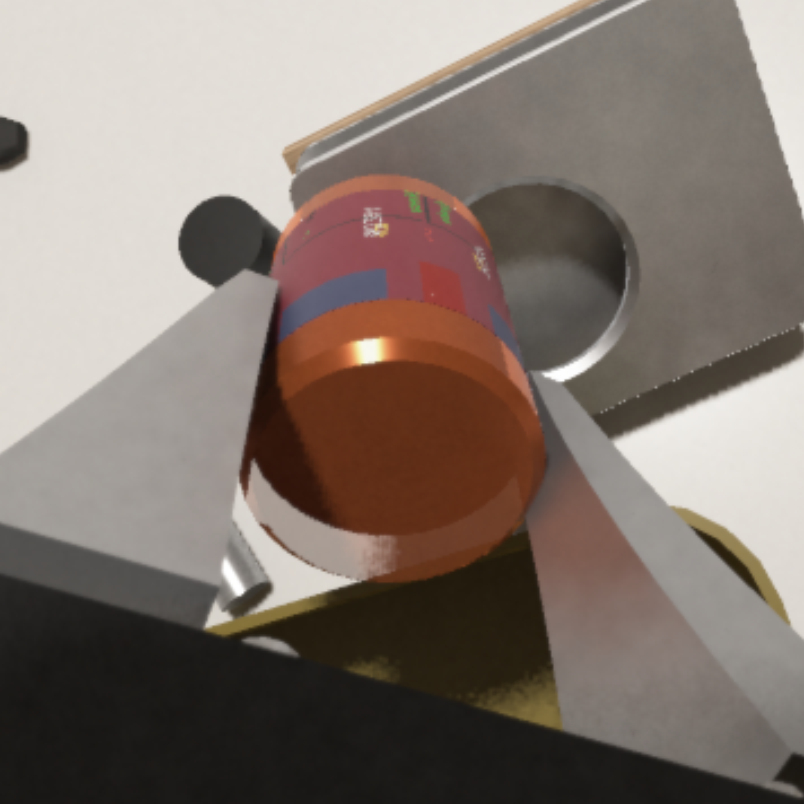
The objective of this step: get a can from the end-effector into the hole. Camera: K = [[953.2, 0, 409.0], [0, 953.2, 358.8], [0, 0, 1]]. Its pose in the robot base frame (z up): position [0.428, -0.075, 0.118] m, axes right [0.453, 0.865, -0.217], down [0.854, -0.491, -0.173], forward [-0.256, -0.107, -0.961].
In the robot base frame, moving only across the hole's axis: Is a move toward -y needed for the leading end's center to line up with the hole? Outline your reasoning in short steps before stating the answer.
Move to the right ≈ 27.0 mm, along [0.20, 0.98, -0.08]
Move further from the camera ≈ 22.3 mm, along [0.78, -0.20, -0.59]
y: 27.0 × 0.98 + 22.3 × -0.2 = 22.0 mm
=> No

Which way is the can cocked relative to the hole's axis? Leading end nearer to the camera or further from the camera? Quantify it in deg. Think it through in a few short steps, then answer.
Leading end at (383, 276)
50 mm back along its center line: (391, 438)
If it were straight, that would be at (392, 392)
The difference has a component of 45.7 px further from the camera
At about 6.64 px/mm, that's 45.7 / 6.64 = 6.9 mm
Its tail end leans asin(6.9 / 50) = 8° that way, so its leading end points nearer to the camera
=> Nearer, 8°

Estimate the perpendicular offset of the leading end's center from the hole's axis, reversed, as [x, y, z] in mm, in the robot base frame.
[22.7, 21.8, -15.3]

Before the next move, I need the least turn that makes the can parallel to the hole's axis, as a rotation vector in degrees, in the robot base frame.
[-4, -7, 2]

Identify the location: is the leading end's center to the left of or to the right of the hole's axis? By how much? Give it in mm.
Left, 27.0 mm

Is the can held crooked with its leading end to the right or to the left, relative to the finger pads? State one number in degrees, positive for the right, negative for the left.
-3

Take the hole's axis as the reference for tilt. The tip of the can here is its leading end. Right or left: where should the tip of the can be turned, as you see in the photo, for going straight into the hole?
left

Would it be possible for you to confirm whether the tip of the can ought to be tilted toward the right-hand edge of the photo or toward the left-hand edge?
It ought to be tilted toward the left-hand edge.

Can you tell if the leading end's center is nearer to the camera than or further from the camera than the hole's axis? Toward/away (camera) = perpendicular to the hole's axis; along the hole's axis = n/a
Nearer

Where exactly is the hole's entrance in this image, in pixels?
(529, 286)

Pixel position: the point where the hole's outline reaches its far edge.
(554, 375)

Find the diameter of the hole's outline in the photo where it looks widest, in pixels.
207 px

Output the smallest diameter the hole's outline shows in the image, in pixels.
190 px

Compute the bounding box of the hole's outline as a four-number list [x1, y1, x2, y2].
[427, 185, 630, 379]

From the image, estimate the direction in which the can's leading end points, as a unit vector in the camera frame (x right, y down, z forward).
[-0.04, -0.52, 0.85]

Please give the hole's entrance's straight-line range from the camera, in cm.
21.1 cm

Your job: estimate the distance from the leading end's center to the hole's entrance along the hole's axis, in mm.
30.6 mm

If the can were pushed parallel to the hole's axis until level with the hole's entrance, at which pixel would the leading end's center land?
(380, 230)
